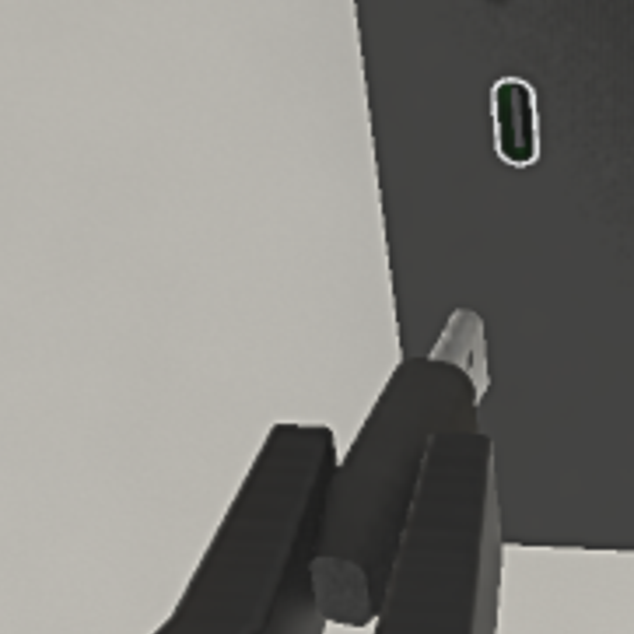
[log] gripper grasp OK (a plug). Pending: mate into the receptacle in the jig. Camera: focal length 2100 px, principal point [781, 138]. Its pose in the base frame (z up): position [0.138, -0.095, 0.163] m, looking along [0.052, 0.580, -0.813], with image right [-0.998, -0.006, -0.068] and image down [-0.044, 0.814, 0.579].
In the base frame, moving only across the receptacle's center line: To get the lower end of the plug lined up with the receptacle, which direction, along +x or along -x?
+x
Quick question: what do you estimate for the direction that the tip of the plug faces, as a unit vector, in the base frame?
[-0.16, 0.01, -0.99]
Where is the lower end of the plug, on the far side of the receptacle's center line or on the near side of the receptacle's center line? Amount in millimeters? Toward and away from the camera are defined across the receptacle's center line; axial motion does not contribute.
Near side, 2.3 mm
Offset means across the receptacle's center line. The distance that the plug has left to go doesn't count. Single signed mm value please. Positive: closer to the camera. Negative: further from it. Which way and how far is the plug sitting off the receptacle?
2.3
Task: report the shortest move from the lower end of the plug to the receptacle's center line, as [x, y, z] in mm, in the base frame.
[2.3, 1.7, 0.0]
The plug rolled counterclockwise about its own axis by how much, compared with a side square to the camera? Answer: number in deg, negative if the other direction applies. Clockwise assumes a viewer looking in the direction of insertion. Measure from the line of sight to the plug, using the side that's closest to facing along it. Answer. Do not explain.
+25
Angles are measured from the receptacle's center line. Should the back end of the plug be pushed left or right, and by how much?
Right, 9°
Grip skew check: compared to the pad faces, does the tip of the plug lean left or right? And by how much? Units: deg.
Right, 9 degrees
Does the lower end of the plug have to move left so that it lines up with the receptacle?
Yes
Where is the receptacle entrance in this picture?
[515, 122]
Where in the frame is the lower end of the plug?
[471, 348]
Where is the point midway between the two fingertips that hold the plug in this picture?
[389, 492]
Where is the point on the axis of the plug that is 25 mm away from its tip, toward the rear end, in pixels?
[346, 580]
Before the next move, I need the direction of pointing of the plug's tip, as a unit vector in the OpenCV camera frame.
[0.22, -0.56, 0.80]
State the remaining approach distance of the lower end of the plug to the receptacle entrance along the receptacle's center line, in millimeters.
33.1 mm
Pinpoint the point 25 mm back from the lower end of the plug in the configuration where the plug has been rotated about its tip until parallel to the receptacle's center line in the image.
[402, 589]
